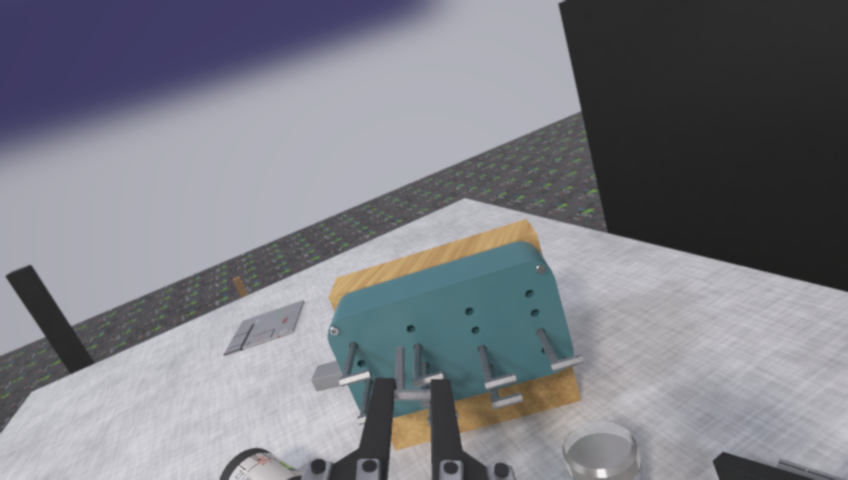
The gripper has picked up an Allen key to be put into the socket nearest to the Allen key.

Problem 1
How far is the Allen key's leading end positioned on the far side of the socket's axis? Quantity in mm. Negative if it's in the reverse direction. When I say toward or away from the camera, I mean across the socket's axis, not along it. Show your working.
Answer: Tip at (400,348), socket at (411,329)
Gap along the axis ≈ 22.0 mm
Pushed straight in, it lands at (401,324)
Its miss has a component of 4.0 px towards the camera
Scale that way ≈ 1.81 px/mm
Offset = 4.0 / 1.81 = 2.2 mm
Final answer: -2.2

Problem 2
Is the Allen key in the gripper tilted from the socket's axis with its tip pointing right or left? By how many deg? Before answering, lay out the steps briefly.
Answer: Tip at (400,348)
30 mm back along its center line: (399,389)
If it were straight, that would be at (396,391)
The difference has a component of 2.7 px right
At about 2.59 px/mm, that's 2.7 / 2.59 = 1.0 mm
Its back end leans asin(1.0 / 30) = 2° that way, so its tip points left
Final answer: left, 2°

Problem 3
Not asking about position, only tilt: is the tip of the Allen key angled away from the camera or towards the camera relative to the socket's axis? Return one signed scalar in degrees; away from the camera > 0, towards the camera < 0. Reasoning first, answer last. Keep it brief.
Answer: Tip at (400,348)
30 mm back along its center line: (399,389)
If it were straight, that would be at (396,391)
The difference has a component of 1.7 px towards the camera
At about 2.18 px/mm, that's 1.7 / 2.18 = 0.8 mm
Its back end leans asin(0.8 / 30) = 2° that way, so its tip points away from the camera
Final answer: 2

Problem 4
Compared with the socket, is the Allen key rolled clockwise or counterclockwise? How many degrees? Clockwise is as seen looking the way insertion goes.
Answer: Hard to tell from this view: somewhere between 47° clockwise and 15° clockwise. I'd look again from closer, or from another side.
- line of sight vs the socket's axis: 30°
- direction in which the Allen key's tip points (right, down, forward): [-0.04, -0.31, 0.95]
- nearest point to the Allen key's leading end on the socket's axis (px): (410,353)
